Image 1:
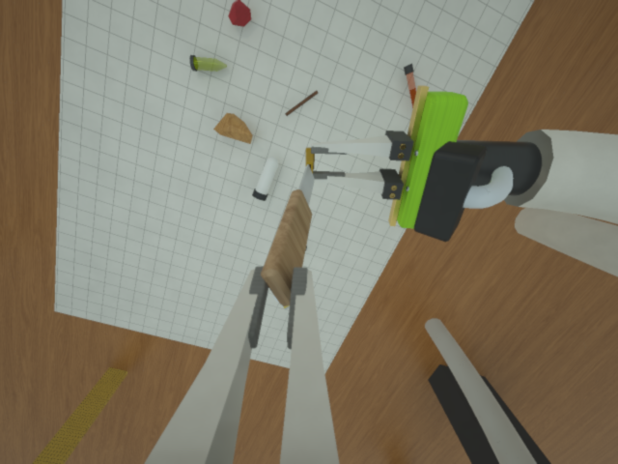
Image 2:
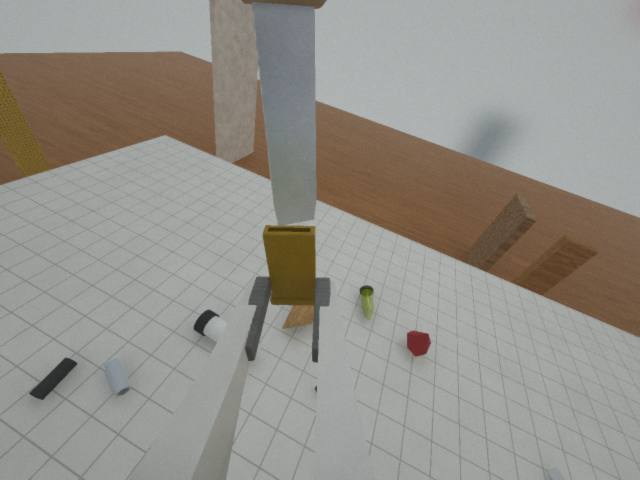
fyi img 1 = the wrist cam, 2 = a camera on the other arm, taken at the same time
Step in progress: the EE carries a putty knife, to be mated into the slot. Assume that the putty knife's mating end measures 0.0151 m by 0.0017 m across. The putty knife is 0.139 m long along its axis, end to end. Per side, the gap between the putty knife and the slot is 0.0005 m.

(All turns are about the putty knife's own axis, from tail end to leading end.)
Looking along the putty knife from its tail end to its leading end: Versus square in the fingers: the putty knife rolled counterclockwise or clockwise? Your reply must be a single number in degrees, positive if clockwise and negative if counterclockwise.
-23
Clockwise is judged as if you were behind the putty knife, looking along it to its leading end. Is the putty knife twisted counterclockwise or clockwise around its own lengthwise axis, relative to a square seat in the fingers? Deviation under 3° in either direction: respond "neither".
counterclockwise
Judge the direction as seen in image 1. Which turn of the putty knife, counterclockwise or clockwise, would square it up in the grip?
clockwise
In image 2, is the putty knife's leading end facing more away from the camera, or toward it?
away
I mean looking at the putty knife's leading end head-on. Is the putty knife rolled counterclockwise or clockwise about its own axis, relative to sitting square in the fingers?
clockwise
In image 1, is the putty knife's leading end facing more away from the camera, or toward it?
away
